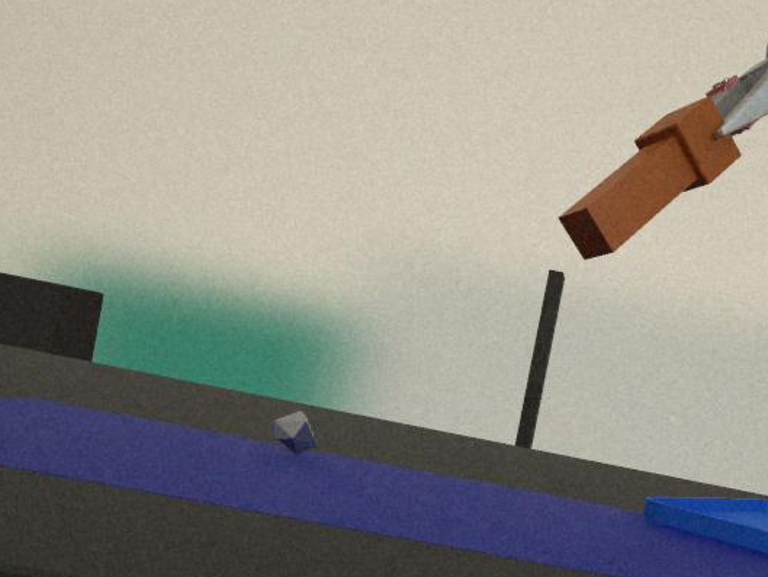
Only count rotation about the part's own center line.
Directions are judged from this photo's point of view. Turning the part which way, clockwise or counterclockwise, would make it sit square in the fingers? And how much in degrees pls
counterclockwise, 3°
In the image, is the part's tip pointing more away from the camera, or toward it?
toward
